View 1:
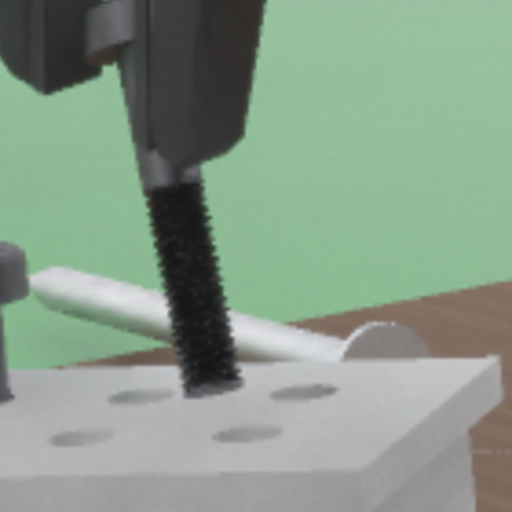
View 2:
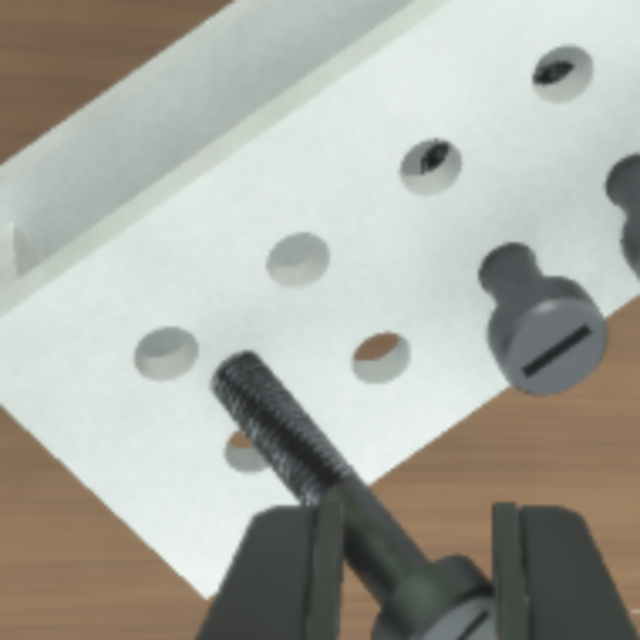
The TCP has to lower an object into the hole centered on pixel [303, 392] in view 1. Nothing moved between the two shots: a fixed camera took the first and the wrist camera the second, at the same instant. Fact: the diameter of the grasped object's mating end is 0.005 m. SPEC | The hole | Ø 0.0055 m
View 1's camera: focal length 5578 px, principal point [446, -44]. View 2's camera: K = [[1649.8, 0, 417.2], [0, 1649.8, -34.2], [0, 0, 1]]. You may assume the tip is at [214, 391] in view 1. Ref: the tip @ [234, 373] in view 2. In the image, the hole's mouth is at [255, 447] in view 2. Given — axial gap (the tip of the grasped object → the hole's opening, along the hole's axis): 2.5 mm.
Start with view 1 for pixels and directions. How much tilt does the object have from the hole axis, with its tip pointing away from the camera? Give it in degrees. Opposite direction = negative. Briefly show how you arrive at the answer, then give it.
If it were straight, the object would be seen about 78° from end-on
It's seen about 98° from end-on
Its back end leans 98 - 78 = 20° away from the camera, so its tip points towards the camera
Answer: -20
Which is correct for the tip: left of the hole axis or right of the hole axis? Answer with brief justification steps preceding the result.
Tip at [214, 391], hole at [303, 392]
Gap along the axis ≈ 2.5 mm
Pushed straight in, it lands at [217, 423]
Its miss has a component of 88.9 px left
Scale that way ≈ 12.95 px/mm
Offset = 88.9 / 12.95 = 6.9 mm
Answer: Left
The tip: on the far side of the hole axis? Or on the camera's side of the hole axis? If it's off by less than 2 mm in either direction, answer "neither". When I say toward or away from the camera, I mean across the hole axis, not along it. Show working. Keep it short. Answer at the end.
View 1: tip at [214, 391], hole at [303, 392]
View 2: tip at [234, 373], hole at [255, 447]
Let g be the gap along the axis, d the offset away from view 1's camera, and s the offset to the right in view 1
s ≈ -6.9 mm
In view 1 it looks 0.7 mm out along the axis: 0.98 g + 0.21 d = 0.7
In view 2 it looks 0.2 mm across the axis (right is positive): 0.65 d - 0.76 s = 0.2
Solving: g = 2.4 mm, d = -7.8 mm
Answer: Camera's side
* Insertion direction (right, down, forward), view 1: [0.09, 0.99, 0.14]
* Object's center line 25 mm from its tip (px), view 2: [406, 584]
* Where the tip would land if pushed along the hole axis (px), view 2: [229, 355]
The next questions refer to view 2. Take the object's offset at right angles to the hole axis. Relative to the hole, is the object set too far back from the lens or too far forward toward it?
Too far forward toward the lens, 10.4 mm.
